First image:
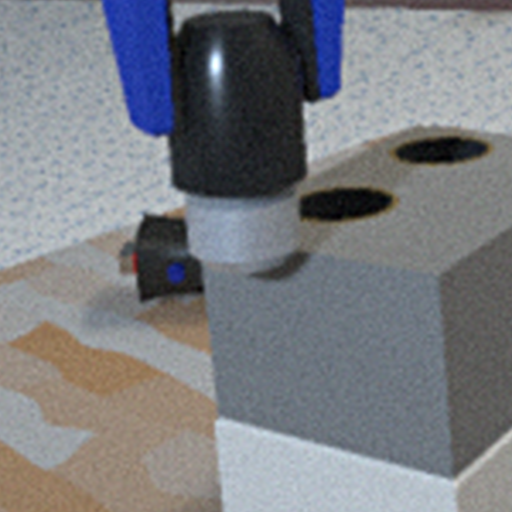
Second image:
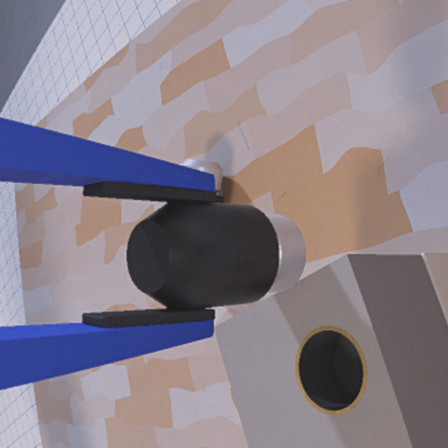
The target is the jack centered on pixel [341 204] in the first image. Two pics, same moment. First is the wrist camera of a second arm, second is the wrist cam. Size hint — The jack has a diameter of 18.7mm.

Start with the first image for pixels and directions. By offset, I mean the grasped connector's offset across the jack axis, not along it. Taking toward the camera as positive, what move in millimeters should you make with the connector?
-24.9 mm
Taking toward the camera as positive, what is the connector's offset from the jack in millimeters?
24.9 mm
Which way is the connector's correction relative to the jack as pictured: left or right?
Right
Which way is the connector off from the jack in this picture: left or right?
left
